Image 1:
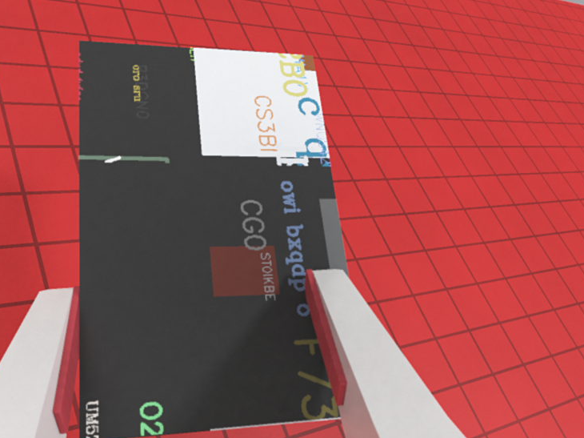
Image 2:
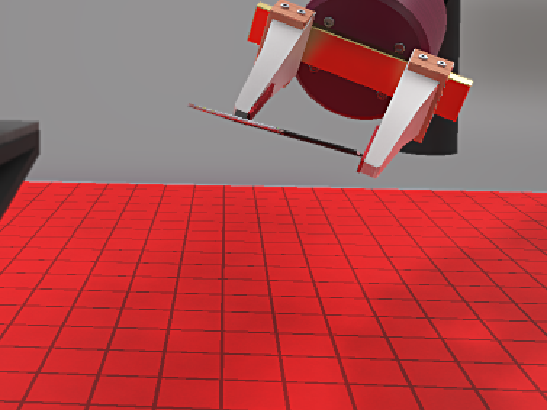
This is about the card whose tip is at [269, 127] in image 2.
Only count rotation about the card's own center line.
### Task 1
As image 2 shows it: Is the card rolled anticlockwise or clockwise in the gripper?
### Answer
anticlockwise
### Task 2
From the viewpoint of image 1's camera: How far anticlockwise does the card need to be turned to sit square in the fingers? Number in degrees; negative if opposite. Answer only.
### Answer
7
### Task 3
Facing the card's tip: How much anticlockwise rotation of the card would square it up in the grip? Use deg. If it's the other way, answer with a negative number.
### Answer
-7
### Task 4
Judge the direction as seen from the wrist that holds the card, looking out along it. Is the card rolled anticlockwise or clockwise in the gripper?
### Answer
clockwise
